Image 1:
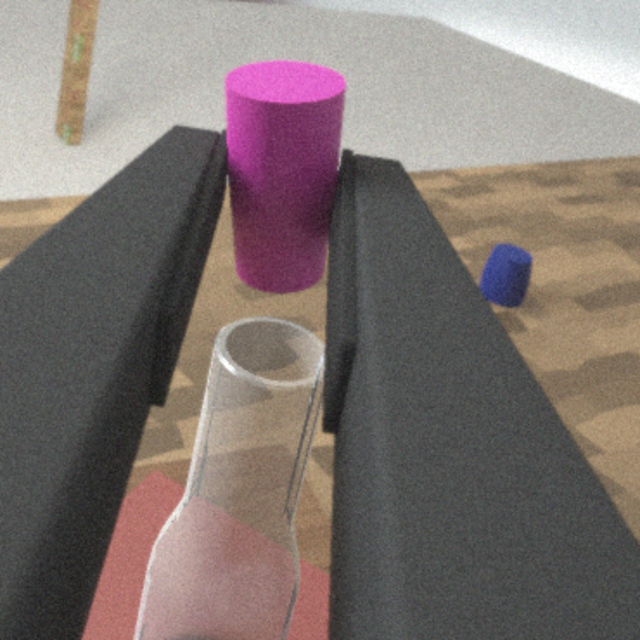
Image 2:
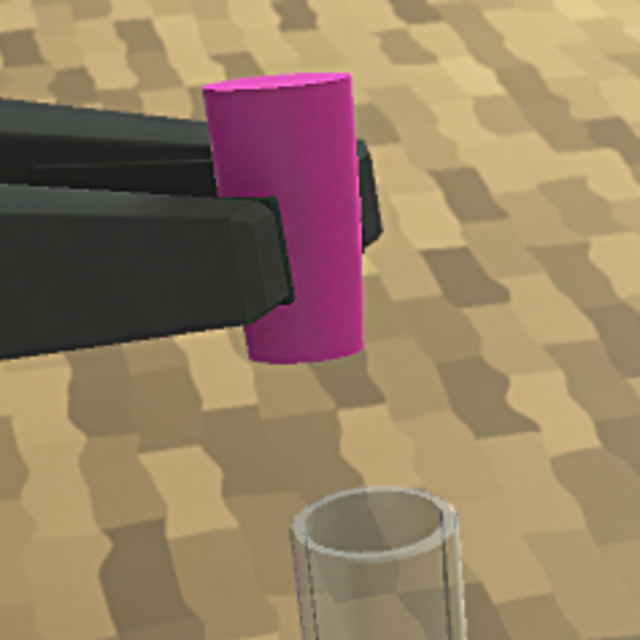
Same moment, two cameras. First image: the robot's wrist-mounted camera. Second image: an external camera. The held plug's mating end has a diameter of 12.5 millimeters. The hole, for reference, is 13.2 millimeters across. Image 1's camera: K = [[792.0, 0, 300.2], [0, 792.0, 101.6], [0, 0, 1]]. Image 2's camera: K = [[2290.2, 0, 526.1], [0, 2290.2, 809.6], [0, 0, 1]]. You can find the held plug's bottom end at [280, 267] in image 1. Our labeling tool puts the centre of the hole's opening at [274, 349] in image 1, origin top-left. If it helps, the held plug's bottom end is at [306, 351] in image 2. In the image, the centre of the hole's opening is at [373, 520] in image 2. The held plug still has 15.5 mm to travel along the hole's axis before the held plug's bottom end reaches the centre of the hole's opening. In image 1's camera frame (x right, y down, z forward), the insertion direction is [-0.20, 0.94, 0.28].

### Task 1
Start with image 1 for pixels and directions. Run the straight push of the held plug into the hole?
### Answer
No. Tilt the held plug's back end 9 degrees right and 6 degrees to the far side, pivoting on its tip. Shift the held plug 1.6 mm right and 6.4 mm to the far side. Then guide it straight in.

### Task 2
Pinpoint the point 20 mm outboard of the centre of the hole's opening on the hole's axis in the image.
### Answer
[305, 214]

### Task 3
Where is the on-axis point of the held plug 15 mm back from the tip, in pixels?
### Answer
[283, 154]

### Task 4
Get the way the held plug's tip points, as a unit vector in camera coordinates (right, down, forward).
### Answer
[-0.04, 0.93, 0.37]

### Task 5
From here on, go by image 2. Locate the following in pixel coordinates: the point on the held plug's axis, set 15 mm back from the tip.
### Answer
[288, 185]

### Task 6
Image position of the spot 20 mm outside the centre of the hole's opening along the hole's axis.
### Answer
[354, 319]

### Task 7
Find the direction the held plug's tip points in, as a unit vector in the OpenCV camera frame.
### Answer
[0.07, 0.92, 0.38]

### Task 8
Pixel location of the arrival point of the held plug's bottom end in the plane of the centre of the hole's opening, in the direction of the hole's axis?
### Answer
[322, 503]

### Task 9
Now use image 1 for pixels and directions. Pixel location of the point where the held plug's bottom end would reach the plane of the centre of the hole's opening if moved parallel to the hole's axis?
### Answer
[256, 375]

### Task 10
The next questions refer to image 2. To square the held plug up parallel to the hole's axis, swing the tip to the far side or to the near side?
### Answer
Far side

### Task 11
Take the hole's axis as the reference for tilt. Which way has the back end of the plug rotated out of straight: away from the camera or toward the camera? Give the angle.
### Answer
Away from the camera, 11°
